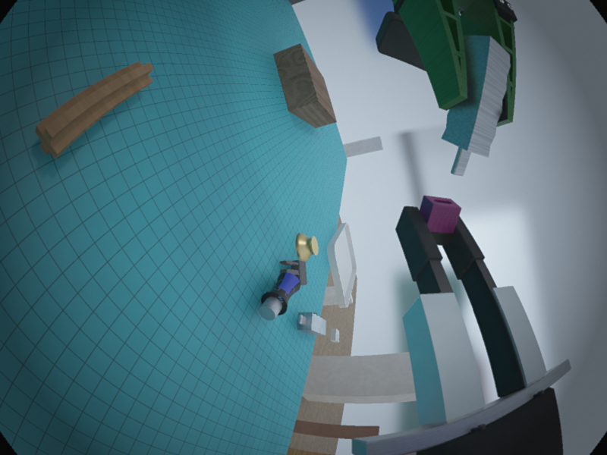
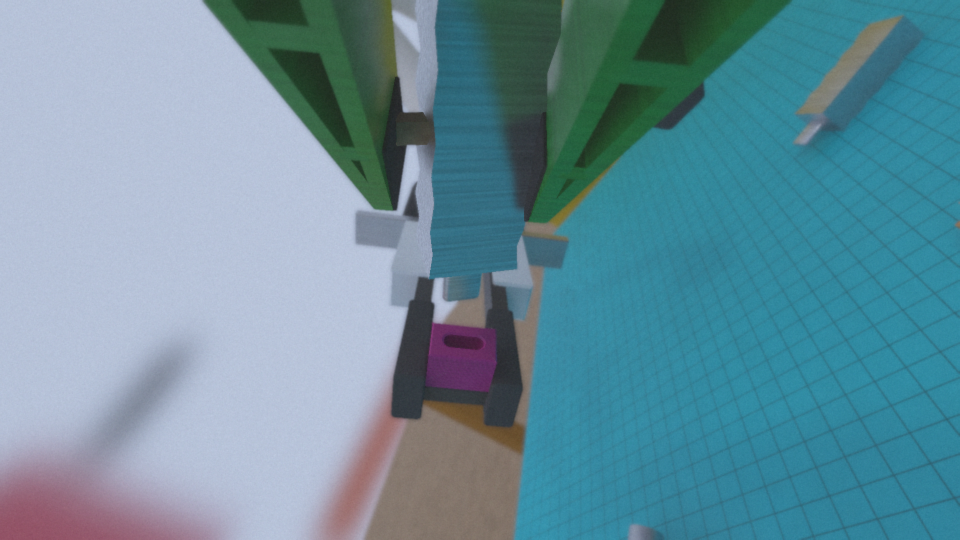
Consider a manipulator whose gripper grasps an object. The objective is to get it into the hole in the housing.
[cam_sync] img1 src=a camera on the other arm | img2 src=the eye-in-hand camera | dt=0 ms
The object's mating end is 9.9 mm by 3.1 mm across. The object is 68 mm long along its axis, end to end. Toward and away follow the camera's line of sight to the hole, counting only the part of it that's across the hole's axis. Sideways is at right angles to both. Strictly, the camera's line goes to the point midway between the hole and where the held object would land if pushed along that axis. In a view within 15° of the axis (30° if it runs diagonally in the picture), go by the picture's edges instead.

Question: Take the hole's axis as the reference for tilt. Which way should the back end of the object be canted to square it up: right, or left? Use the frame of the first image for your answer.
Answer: It should be canted left.
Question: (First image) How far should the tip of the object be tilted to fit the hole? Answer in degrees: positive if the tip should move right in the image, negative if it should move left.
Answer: +5°
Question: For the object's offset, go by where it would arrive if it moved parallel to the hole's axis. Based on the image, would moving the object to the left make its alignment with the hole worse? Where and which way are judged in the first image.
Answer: No
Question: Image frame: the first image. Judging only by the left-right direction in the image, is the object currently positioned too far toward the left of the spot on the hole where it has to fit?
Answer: No
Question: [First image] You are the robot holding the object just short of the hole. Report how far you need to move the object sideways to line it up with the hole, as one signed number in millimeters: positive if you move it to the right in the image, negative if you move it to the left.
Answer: -3.3 mm
